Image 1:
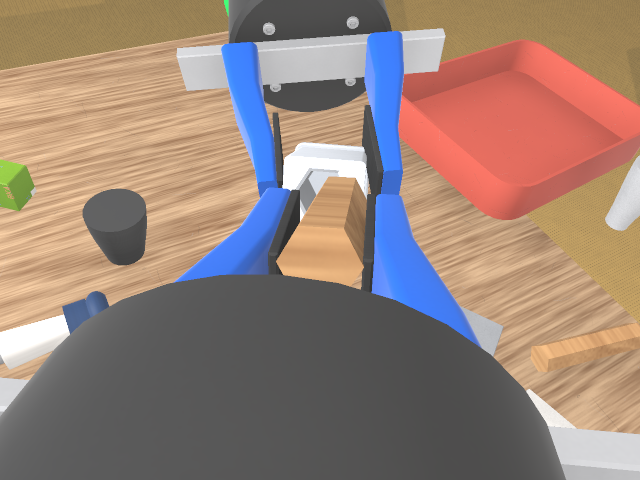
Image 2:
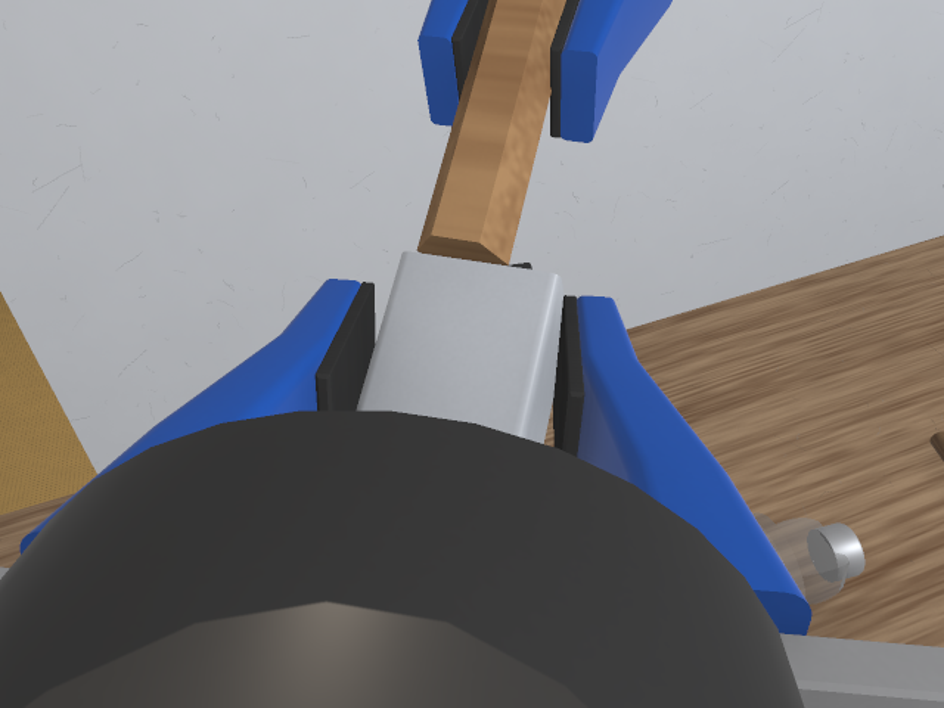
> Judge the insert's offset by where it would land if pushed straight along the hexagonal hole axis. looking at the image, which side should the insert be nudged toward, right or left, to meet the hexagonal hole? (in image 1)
left
